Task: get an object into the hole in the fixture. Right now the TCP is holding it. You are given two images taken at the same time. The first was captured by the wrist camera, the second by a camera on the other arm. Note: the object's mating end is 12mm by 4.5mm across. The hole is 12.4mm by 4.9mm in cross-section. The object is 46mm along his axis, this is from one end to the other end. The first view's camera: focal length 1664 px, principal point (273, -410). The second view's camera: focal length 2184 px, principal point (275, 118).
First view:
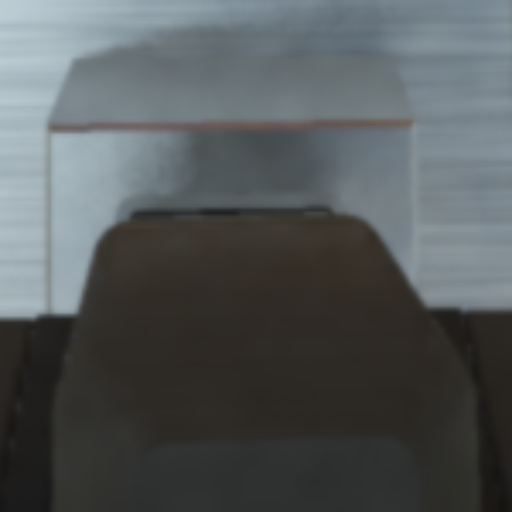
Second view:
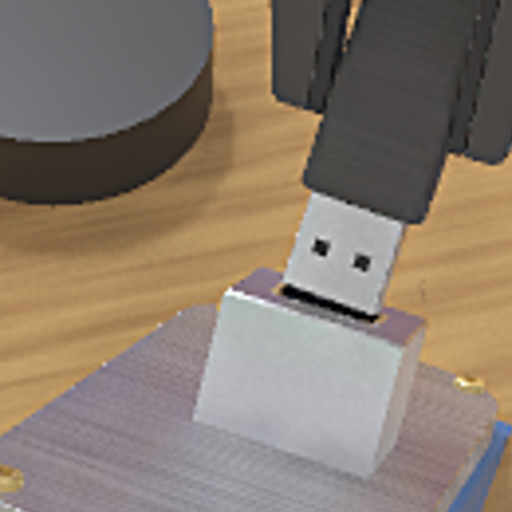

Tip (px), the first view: (231, 253)
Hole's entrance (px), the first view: (232, 249)
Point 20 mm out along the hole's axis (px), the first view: (230, 397)
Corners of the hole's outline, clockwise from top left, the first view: (129, 209), (335, 206), (336, 289), (129, 293)
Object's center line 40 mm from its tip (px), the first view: (266, 463)
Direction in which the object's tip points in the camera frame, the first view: [-0.06, 0.20, 0.98]
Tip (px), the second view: (330, 298)
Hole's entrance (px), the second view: (329, 304)
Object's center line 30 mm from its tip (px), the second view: (409, 64)
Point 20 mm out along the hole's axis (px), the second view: (370, 148)
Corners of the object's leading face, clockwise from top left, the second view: (280, 282), (288, 281), (379, 314), (372, 316)
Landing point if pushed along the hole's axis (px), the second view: (328, 304)
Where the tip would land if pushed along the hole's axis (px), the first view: (231, 249)
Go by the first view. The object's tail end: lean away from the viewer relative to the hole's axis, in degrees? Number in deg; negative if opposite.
-9
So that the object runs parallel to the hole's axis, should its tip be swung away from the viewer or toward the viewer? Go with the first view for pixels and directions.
Toward
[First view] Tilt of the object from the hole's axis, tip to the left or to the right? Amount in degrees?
Left, 2 degrees
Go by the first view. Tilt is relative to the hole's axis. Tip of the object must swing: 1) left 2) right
2
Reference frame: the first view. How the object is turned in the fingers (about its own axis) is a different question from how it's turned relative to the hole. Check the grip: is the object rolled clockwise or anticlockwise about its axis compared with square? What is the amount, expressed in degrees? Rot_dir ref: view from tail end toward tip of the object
0 degrees
